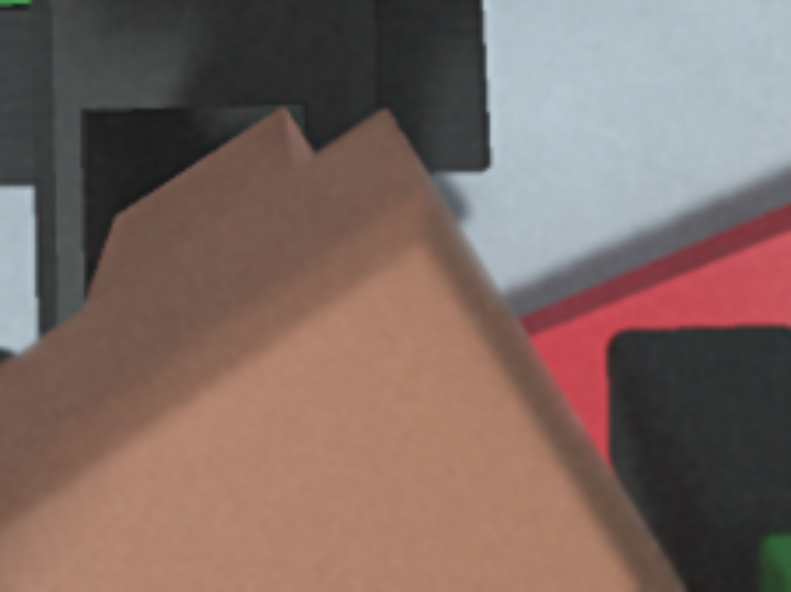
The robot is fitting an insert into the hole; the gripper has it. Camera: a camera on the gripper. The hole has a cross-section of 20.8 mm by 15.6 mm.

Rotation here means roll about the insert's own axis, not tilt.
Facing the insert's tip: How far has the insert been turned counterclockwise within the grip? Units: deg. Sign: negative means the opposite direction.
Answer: -31

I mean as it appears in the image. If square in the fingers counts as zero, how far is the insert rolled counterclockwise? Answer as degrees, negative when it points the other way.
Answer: +31

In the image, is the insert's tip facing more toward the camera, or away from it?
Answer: away
